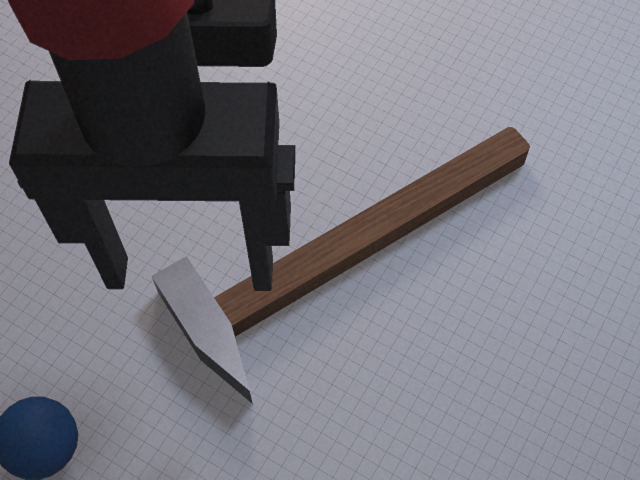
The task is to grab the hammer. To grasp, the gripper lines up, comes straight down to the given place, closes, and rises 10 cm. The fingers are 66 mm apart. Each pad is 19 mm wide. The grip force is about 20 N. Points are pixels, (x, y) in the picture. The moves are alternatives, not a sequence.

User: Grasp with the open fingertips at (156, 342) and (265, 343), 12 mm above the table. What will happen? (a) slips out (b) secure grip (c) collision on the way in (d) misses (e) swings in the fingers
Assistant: b

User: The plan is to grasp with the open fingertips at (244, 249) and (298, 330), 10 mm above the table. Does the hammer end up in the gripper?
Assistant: Yes

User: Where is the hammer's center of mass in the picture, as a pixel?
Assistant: (228, 308)
